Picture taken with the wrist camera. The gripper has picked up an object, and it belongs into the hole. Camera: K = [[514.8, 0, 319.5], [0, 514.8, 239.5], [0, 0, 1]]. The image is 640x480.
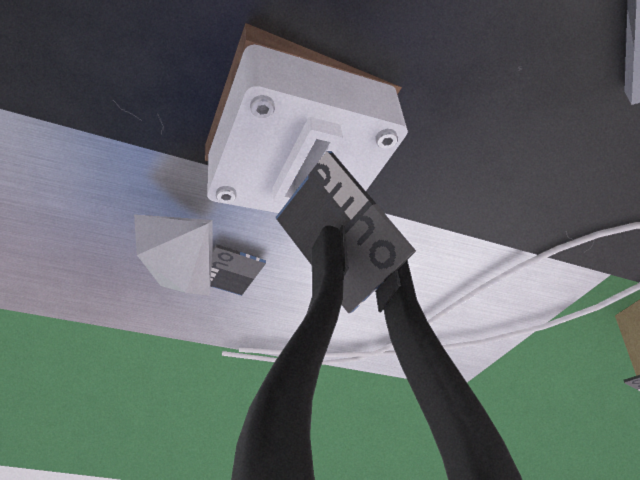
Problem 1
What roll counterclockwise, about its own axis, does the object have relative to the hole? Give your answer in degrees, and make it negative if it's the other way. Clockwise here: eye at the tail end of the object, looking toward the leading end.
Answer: -15.4

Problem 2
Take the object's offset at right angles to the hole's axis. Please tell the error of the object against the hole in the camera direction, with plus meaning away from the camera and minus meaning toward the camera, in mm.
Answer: -16.6 mm

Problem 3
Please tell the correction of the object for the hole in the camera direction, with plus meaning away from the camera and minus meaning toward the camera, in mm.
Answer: +16.6 mm

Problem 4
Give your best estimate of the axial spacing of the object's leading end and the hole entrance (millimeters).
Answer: 19.6

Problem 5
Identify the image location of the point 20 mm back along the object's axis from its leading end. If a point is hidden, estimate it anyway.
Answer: (350, 245)

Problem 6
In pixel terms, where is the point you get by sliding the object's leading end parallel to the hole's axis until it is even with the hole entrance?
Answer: (296, 131)

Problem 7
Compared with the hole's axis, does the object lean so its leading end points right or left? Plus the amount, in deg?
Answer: 29.8° left

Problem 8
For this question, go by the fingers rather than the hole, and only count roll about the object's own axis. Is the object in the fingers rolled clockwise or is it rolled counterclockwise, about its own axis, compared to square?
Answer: Clockwise

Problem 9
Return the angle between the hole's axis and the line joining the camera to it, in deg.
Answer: 47.6

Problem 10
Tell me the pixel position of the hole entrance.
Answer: (306, 171)

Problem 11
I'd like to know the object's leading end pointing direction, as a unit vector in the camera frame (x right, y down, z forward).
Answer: [-0.59, -0.75, 0.29]

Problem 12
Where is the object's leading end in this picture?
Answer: (301, 185)

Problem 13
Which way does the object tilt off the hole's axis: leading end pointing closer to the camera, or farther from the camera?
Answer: Closer

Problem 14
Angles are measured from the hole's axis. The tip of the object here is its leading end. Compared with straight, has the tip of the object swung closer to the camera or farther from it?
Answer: closer

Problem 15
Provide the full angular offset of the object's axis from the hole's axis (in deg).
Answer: 32.9
